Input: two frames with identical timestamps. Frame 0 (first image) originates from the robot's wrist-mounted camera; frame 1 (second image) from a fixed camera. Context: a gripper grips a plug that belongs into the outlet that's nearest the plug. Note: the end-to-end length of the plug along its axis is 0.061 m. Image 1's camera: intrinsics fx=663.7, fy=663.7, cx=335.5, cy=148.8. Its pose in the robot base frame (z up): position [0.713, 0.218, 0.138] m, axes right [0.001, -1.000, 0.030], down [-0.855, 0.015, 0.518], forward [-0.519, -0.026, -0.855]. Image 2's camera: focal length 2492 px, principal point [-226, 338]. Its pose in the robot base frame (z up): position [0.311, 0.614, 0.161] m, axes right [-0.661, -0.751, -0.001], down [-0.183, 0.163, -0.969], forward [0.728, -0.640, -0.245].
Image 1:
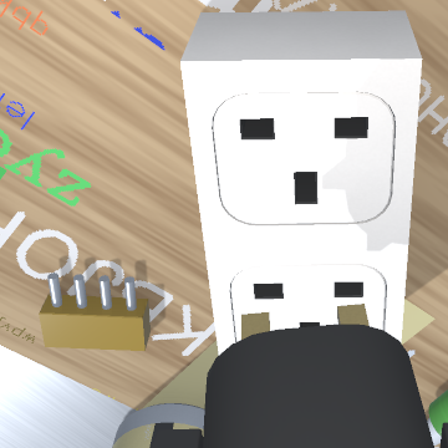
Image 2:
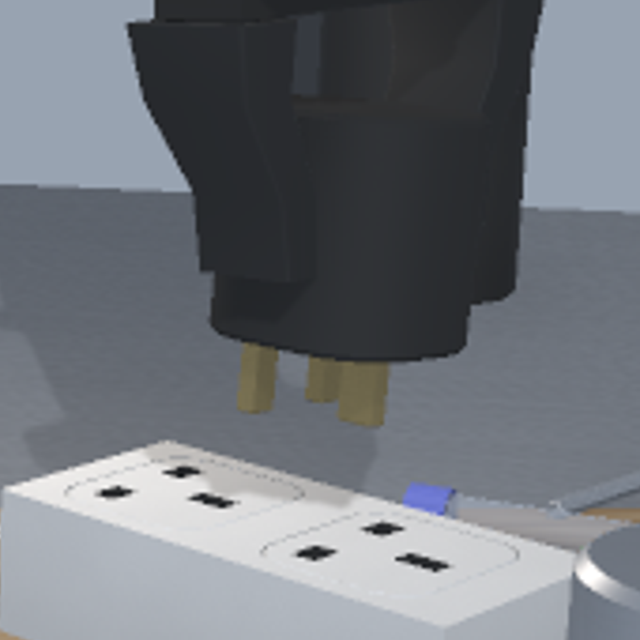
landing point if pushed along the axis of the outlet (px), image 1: [305, 273]
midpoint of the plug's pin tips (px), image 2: [328, 415]
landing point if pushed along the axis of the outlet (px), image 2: [321, 534]
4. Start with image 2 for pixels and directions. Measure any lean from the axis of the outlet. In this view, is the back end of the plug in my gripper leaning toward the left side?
No
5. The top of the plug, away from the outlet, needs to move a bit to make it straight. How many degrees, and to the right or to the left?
3° to the left
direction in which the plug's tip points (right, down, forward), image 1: [-0.12, -0.51, 0.85]
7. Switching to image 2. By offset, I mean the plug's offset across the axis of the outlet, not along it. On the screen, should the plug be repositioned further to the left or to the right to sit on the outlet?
It should be repositioned further to the right.
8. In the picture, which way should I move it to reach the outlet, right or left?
right
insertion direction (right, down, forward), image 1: [-0.03, -0.52, 0.85]
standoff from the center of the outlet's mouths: 24 mm
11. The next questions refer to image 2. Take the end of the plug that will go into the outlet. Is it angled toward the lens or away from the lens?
Toward the lens
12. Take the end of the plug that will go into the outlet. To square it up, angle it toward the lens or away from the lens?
Away from the lens
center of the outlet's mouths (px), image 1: [309, 315]
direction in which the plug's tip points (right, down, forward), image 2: [-0.06, 0.98, 0.18]
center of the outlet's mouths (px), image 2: [390, 552]
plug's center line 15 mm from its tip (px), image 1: [310, 394]
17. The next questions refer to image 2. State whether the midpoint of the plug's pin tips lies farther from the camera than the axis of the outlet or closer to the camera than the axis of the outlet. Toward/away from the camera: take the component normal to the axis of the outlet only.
farther
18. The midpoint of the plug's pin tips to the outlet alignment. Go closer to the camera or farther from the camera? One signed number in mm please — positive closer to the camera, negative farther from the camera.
+8
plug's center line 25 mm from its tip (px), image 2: [341, 290]
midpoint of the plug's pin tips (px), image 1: [304, 342]
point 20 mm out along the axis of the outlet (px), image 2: [396, 453]
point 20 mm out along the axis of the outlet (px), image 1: [309, 372]
